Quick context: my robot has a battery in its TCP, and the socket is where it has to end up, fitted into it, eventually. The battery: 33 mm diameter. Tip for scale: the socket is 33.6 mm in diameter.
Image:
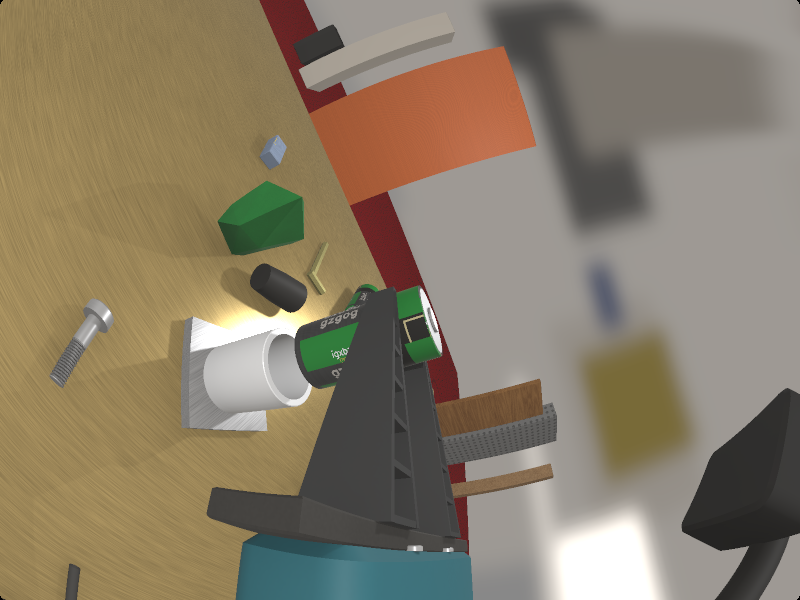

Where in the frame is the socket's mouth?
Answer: (290, 366)
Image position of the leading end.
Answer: (313, 356)
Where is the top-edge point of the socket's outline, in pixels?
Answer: (282, 333)
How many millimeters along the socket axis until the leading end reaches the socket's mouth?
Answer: 12 mm
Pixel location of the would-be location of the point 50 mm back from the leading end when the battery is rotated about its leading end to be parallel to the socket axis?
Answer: (408, 333)
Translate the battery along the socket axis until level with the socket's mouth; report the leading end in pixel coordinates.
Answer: (294, 361)
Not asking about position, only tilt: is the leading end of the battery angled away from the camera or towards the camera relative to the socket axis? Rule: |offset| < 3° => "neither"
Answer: neither
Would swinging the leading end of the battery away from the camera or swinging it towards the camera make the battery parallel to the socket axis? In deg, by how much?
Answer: Away, 2.4°
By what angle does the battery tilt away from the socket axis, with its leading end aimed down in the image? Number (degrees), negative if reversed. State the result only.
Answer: 2.7
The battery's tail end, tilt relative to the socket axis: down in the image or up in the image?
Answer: Up
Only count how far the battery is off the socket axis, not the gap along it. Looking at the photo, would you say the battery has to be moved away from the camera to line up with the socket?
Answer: No
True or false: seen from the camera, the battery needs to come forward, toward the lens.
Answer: True
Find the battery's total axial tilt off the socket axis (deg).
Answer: 3.6°
